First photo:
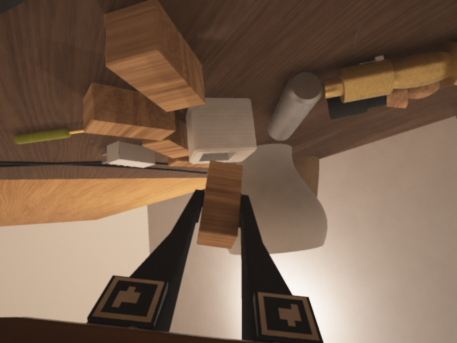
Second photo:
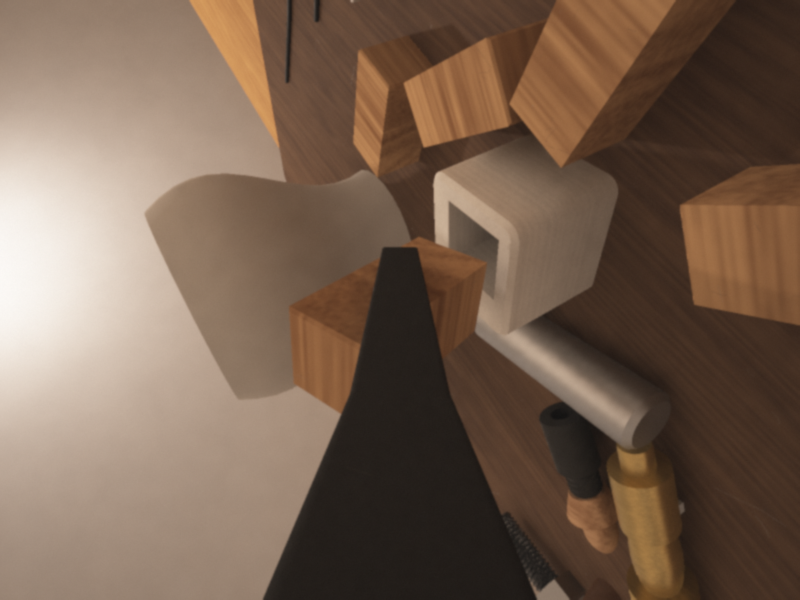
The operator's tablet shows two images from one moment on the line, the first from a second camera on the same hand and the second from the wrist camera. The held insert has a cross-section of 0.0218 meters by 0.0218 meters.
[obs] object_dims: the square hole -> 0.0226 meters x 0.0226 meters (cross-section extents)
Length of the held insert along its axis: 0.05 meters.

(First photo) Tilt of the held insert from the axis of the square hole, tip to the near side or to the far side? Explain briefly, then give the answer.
If it were straight, the held insert would be seen about 80° from end-on
It's seen about 56° from end-on
Its rear end leans 80 - 56 = 24° to the near side, so its tip points to the far side
=> Far side

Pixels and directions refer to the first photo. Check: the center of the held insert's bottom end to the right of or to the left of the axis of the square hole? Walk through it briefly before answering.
Tip at (224, 171), square hole at (216, 157)
Gap along the axis ≈ 11.2 mm
Pushed straight in, it lands at (222, 155)
Its miss has a component of 5.9 px right
Scale that way ≈ 1.43 px/mm
Offset = 5.9 / 1.43 = 4.1 mm
=> Right

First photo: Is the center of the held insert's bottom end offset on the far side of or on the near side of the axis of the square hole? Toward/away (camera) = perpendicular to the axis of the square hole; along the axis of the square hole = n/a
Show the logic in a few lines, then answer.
The first photo: tip at (224, 171), square hole at (216, 157)
The second photo: tip at (448, 282), square hole at (471, 250)
Let g be the gap along the axis, d the offset away from the first photo's camera, and s the offset to the right in the first photo
s ≈ 4.1 mm
In the first photo it looks 10.1 mm out along the axis: 0.97 g + 0.23 d = 10.1
In the second photo it looks 5.4 mm across the axis (down is positive): -0.56 d + 0.83 s = 5.4
Solving: g = 11.3 mm, d = -3.6 mm
=> Near side

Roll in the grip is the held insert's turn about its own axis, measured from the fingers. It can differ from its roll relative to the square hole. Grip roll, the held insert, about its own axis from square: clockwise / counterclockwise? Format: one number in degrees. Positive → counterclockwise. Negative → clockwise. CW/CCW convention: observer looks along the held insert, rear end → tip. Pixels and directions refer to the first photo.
-5

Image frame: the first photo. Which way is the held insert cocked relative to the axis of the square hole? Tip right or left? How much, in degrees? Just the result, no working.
11° right

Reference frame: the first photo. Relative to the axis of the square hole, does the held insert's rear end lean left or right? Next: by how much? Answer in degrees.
11° left

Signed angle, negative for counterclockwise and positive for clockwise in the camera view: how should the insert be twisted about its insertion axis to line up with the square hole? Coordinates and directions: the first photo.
5°

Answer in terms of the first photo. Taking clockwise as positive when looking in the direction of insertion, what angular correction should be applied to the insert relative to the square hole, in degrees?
5°
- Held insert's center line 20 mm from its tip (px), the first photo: (221, 196)
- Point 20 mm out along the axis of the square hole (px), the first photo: (219, 185)
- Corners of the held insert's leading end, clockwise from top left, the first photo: (211, 160), (241, 165), (236, 181), (208, 176)
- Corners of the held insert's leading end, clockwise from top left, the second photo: (422, 239), (485, 263), (474, 326), (416, 299)
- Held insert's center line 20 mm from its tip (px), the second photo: (406, 311)
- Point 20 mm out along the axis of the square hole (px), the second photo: (413, 278)
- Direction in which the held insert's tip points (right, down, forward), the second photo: [0.60, -0.39, 0.70]
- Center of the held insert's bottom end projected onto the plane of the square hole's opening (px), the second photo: (480, 266)
